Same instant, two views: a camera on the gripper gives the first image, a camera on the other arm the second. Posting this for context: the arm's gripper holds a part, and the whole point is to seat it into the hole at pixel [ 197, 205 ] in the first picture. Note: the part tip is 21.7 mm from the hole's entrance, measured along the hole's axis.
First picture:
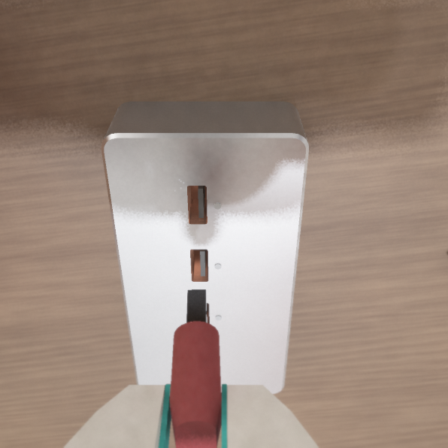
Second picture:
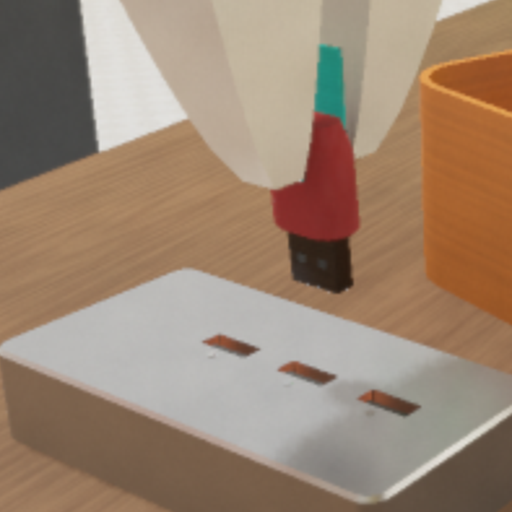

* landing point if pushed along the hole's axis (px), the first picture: (201, 248)

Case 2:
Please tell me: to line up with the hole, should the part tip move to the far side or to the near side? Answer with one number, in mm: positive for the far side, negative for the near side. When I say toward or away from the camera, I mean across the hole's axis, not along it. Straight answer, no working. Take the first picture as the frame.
-15.0

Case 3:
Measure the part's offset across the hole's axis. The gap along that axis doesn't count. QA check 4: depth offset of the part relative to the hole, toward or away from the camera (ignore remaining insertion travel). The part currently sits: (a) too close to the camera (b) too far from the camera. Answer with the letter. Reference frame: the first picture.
b
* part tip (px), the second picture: (322, 283)
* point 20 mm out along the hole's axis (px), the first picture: (193, 254)
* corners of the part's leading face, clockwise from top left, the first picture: (187, 288), (206, 288), (207, 322), (189, 323)
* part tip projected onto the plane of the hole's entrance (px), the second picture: (328, 382)
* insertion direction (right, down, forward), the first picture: [0.00, -0.53, 0.85]
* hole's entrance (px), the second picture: (389, 402)

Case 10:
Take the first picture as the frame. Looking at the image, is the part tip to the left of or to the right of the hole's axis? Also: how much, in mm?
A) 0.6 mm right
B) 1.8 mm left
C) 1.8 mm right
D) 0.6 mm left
C
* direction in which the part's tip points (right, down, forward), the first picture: [-0.04, -0.53, 0.85]

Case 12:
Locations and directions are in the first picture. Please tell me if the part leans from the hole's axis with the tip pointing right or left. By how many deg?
left, 2°

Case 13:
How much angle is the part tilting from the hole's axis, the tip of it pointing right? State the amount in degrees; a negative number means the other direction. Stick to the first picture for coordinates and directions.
-2
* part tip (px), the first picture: (197, 306)
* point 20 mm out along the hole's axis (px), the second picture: (385, 309)
